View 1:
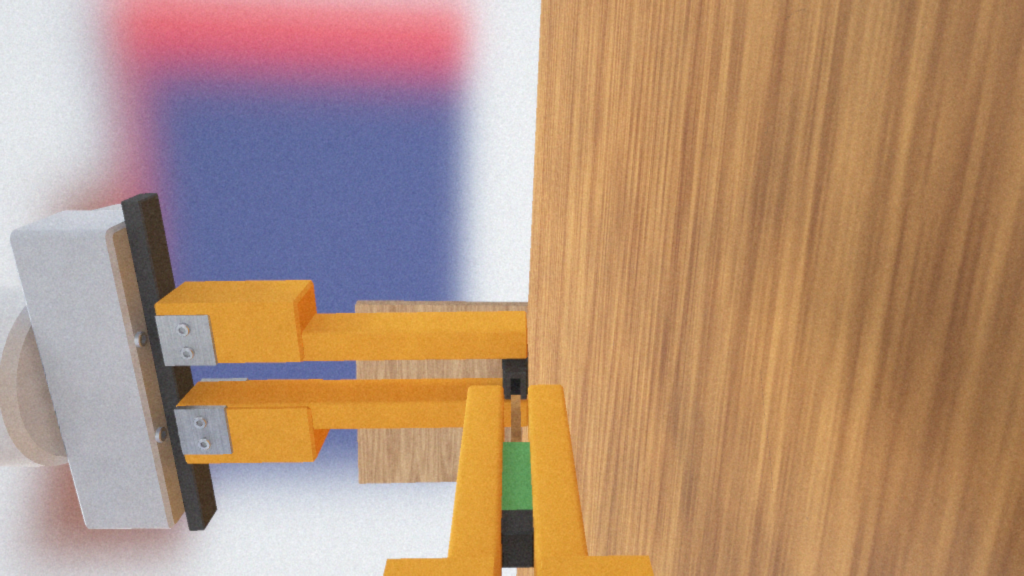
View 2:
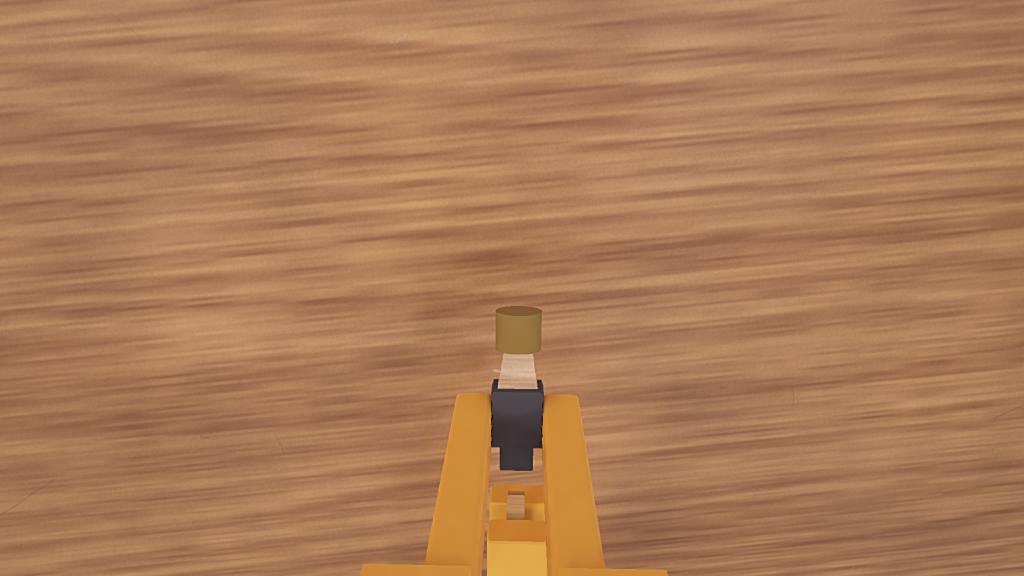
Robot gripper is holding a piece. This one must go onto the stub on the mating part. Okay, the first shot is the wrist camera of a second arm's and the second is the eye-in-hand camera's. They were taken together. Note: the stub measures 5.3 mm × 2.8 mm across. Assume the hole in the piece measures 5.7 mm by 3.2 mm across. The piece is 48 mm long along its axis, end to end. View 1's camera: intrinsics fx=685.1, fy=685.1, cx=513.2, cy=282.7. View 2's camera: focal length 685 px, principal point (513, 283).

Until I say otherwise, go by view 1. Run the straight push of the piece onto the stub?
Yes. It's lined up and straight, so slide it straight on.
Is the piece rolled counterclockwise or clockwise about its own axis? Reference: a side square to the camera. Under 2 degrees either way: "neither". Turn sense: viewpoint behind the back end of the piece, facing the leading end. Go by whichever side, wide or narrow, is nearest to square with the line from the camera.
neither
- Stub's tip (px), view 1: (515, 402)
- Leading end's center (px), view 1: (515, 386)
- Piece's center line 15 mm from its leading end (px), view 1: (515, 365)
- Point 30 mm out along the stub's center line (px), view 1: (515, 358)
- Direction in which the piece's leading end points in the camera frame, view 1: [0.00, 0.34, -0.94]
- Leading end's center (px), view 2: (516, 464)
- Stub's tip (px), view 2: (515, 492)
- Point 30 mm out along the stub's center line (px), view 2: (517, 403)
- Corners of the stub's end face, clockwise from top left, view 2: (507, 489), (524, 490), (524, 495), (506, 495)
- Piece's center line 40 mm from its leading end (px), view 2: (518, 338)
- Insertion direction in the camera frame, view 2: [-0.01, 0.95, 0.32]
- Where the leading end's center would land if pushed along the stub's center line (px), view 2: (515, 492)
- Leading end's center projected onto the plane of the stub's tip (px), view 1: (515, 402)
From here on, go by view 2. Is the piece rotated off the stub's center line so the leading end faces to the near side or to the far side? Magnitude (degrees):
0 degrees
